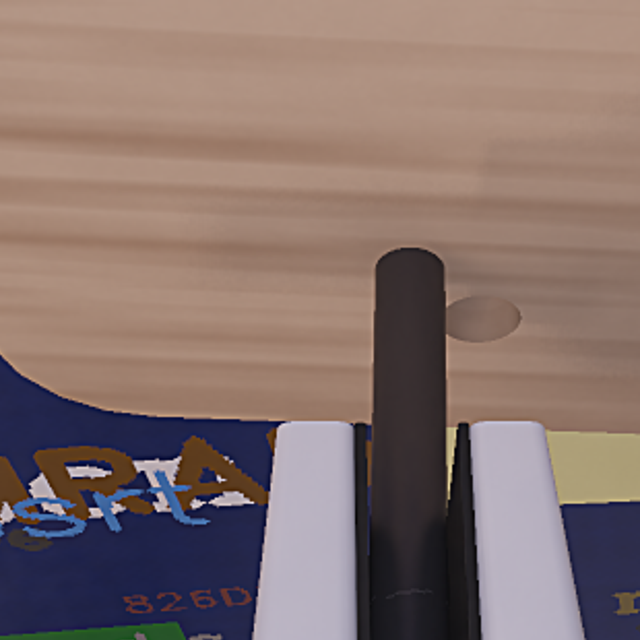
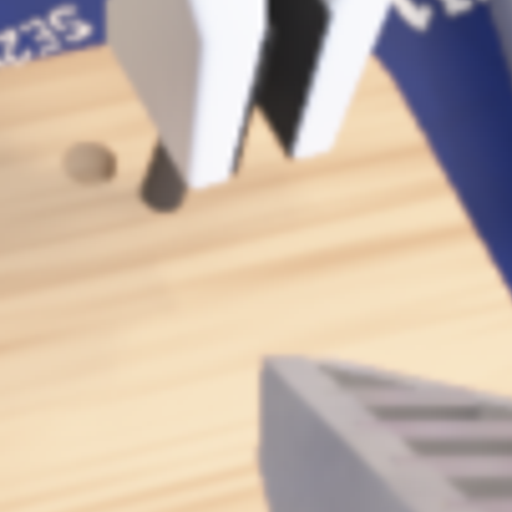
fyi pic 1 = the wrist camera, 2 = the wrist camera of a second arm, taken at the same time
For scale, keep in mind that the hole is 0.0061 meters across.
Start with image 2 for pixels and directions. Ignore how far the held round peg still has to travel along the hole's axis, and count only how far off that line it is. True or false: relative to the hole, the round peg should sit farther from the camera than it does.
True
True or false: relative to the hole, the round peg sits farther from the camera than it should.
False
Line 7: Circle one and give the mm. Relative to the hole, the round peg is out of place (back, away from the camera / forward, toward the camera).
Forward, toward the camera, 2.5 mm
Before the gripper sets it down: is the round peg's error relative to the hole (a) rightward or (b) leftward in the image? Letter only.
a
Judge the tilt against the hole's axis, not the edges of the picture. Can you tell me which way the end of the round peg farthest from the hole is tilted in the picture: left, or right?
Right
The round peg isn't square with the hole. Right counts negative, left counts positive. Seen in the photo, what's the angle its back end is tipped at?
-4.3°
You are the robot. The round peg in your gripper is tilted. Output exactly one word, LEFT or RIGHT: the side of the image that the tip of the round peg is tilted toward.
LEFT
